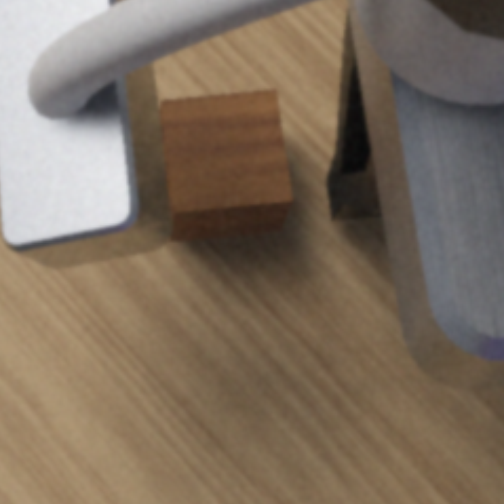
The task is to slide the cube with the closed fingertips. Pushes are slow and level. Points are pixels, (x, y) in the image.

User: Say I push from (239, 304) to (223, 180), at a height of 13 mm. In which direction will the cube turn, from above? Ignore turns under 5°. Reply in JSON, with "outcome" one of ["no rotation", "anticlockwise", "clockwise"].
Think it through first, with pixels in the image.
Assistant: In the image, it goes mostly up.
The center of mass is at (222, 167).
The push's line passes through the center of mass.
Pushing up, through the center of mass, slides it with almost no turn.
Answer: {"outcome": "no rotation"}
